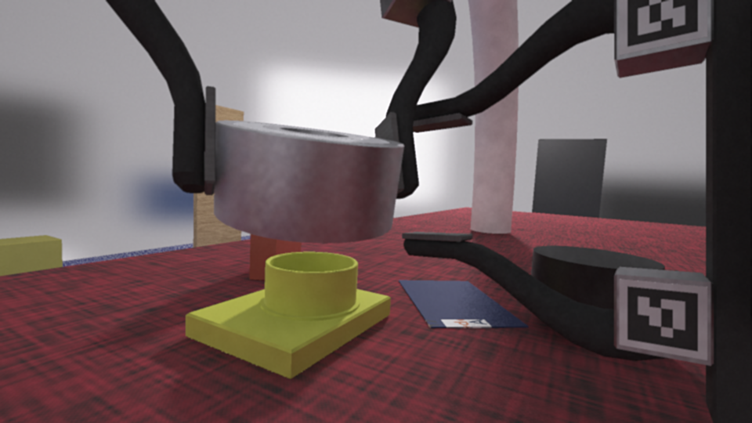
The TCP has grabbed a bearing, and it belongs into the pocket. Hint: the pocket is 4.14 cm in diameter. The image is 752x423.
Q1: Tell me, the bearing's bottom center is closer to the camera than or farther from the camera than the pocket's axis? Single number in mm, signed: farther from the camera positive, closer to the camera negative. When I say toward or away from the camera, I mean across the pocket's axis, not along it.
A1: -94.9

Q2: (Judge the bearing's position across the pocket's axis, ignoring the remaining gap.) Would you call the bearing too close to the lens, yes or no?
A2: Yes

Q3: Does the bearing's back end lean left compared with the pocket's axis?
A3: no

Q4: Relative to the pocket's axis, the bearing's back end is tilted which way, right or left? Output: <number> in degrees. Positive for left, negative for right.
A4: -3

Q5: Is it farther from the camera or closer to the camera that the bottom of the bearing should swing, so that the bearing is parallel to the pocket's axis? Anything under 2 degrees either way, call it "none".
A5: closer

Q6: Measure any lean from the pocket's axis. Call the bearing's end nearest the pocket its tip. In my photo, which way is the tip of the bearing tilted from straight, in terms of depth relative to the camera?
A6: Away from the camera

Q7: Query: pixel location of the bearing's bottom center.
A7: (307, 213)

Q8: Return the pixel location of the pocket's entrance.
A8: (312, 261)

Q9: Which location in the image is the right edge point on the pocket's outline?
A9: (353, 261)

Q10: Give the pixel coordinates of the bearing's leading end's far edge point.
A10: (309, 194)

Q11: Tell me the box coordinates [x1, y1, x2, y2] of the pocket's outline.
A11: [269, 252, 353, 271]

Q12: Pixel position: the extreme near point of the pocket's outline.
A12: (312, 271)

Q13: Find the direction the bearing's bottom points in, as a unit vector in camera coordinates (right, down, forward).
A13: [-0.13, 0.96, 0.24]

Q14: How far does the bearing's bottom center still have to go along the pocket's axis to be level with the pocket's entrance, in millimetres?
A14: 33.4 mm

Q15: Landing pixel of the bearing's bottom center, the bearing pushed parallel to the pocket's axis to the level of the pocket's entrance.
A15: (302, 349)

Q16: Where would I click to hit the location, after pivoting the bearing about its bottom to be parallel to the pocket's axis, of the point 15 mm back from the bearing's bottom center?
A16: (309, 148)

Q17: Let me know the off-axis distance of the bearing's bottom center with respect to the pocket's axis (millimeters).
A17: 95.0 mm
